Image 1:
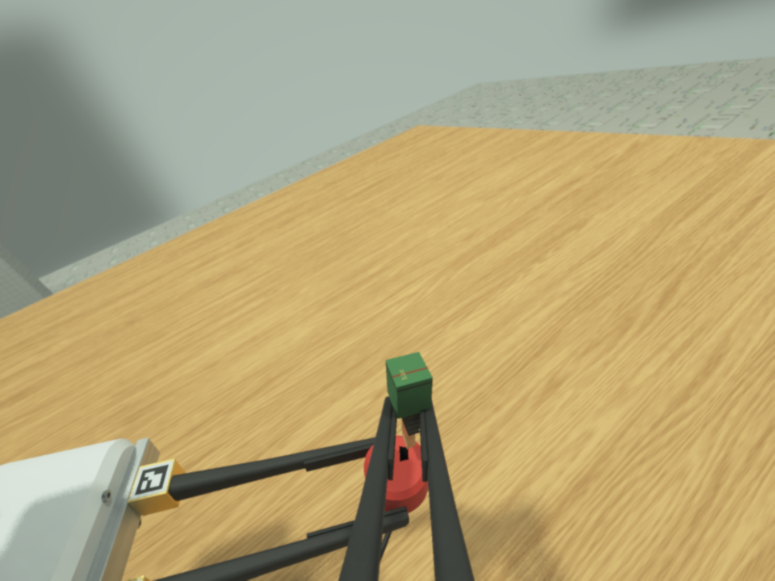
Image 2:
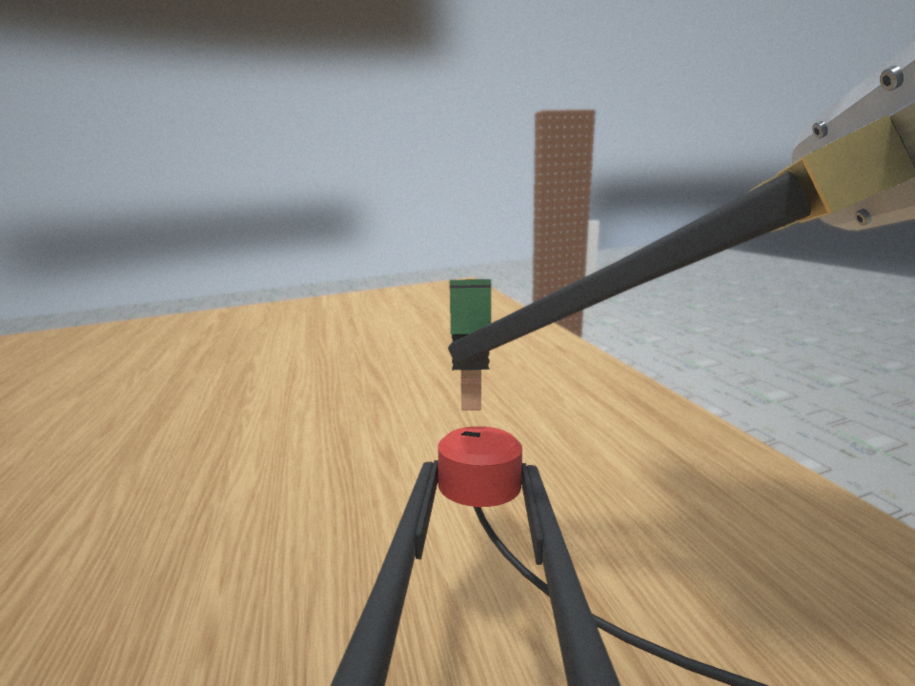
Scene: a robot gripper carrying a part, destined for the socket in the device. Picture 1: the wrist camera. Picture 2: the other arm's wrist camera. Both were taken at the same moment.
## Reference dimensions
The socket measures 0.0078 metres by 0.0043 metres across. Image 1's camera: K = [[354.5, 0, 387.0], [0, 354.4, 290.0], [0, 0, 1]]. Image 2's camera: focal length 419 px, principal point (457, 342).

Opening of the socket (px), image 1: (403, 453)
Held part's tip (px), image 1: (408, 441)
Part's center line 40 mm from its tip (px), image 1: (408, 383)
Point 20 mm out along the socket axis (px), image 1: (402, 429)
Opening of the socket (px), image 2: (471, 434)
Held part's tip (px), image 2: (471, 408)
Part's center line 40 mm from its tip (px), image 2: (469, 302)
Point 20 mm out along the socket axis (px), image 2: (471, 382)
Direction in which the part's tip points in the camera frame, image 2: [0.02, 0.99, 0.15]
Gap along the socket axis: 8.9 mm
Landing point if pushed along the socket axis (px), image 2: (471, 431)
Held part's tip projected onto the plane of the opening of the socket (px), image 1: (409, 451)
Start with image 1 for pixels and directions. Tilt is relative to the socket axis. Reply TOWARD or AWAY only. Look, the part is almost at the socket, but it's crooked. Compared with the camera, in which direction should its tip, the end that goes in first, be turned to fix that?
AWAY
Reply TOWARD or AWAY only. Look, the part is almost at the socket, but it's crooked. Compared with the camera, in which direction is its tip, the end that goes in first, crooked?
TOWARD
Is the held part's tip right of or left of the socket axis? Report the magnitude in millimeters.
Right, 2.5 mm
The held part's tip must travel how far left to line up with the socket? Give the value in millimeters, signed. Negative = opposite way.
+2.5
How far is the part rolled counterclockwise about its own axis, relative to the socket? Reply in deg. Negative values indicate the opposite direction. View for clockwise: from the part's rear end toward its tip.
+18
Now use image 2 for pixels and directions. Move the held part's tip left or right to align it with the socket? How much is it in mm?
Right, 0.1 mm
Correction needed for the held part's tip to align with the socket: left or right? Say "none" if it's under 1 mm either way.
none
